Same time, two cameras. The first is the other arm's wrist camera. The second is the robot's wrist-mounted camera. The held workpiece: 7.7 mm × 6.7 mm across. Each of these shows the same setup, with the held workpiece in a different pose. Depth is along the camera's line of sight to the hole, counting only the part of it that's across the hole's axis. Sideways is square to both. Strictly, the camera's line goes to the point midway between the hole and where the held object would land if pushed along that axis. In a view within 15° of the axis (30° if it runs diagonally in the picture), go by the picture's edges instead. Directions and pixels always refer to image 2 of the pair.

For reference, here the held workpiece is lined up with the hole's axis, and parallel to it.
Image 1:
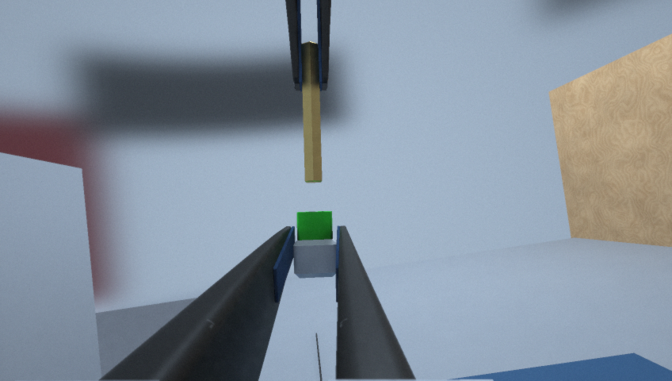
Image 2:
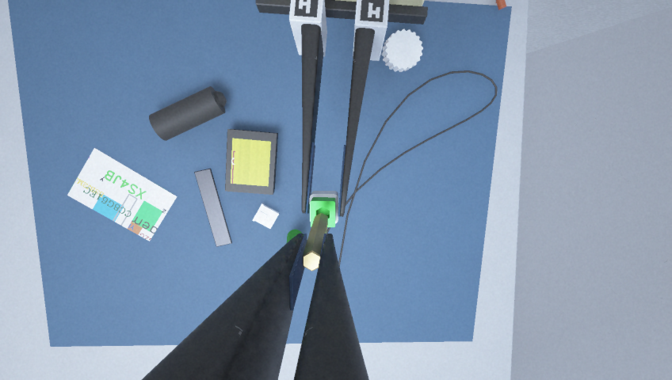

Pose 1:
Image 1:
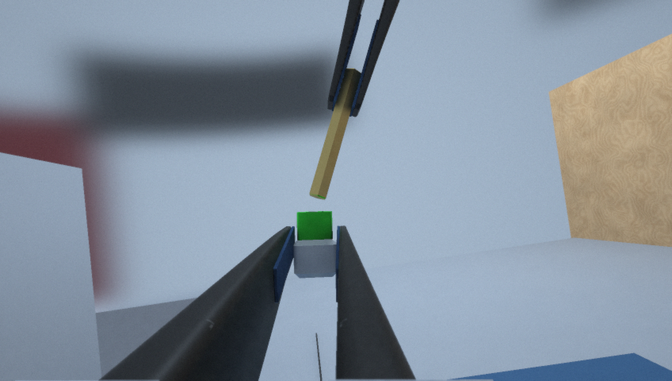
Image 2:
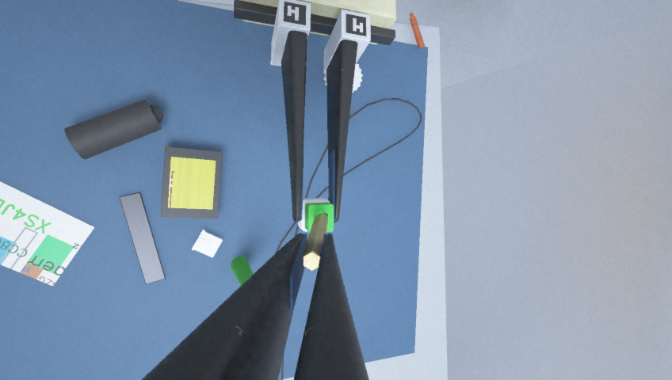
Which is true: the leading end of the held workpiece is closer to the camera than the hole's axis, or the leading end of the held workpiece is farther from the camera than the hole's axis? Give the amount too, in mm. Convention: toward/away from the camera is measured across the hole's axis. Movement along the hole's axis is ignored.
Closer, 1.1 mm
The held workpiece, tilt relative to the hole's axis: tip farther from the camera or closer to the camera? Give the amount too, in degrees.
Farther, 12 degrees
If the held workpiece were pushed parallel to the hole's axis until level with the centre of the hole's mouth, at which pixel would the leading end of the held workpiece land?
[318, 218]

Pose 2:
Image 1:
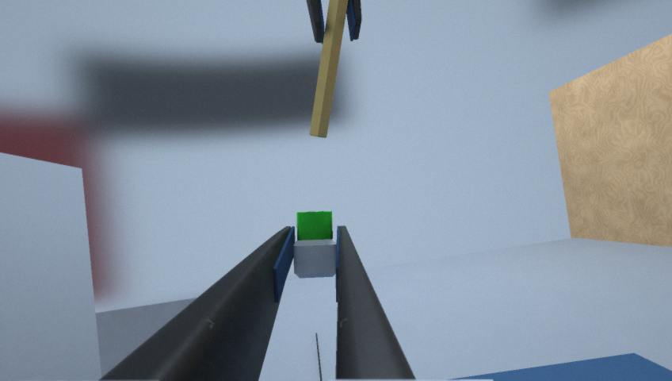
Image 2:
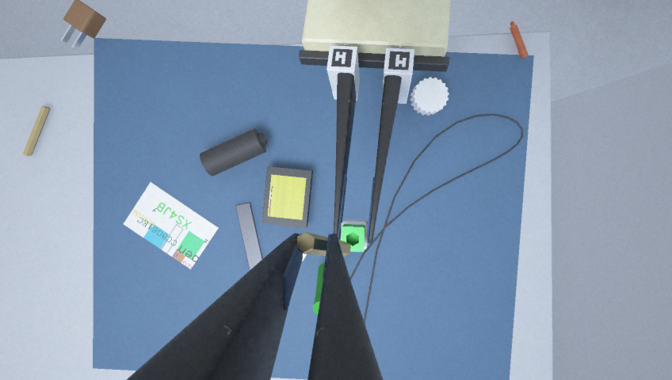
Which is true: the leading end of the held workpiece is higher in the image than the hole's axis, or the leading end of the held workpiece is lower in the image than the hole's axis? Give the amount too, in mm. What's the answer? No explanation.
Higher, 0.7 mm
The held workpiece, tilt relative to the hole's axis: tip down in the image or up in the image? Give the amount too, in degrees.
Down, 14 degrees
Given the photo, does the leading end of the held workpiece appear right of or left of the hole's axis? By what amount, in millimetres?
Left, 2.2 mm
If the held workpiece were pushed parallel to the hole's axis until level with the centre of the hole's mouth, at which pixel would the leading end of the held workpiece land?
[348, 238]

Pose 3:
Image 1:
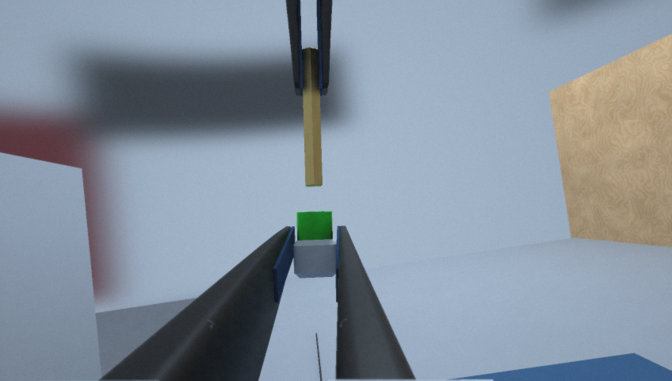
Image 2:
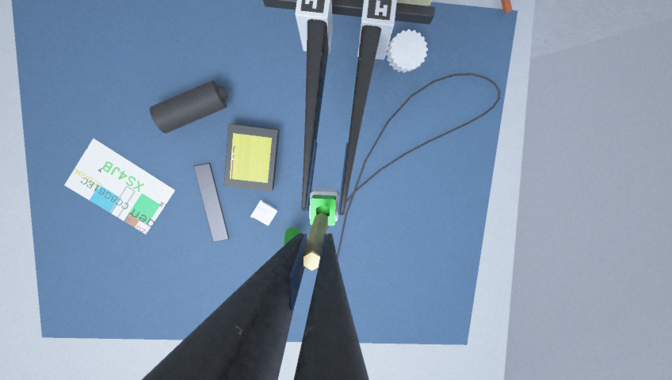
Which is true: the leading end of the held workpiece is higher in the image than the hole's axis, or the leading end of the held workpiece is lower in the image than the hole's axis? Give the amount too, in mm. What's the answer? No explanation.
Lower, 1.6 mm
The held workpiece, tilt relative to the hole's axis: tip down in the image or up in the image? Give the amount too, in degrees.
0 degrees
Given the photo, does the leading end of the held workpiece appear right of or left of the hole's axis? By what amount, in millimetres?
Left, 0.1 mm
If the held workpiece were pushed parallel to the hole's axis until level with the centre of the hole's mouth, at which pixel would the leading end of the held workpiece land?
[322, 215]

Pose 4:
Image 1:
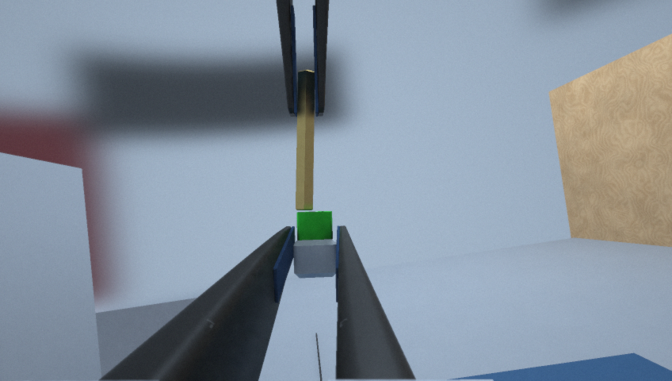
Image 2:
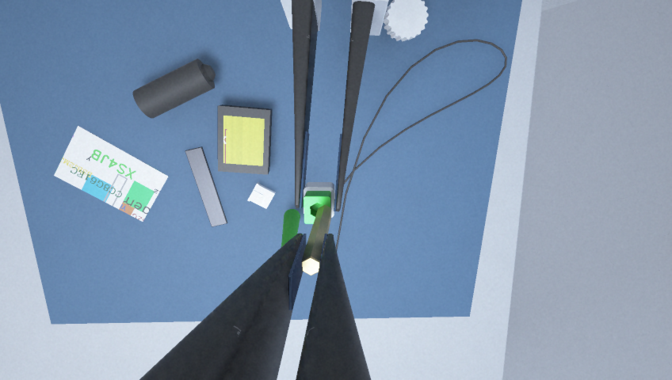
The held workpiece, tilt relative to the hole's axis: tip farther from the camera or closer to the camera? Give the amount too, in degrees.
Closer, 1 degree
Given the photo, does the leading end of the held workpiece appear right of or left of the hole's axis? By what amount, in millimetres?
Right, 3.9 mm
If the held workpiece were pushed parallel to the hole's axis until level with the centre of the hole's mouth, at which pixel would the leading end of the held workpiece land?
[325, 211]
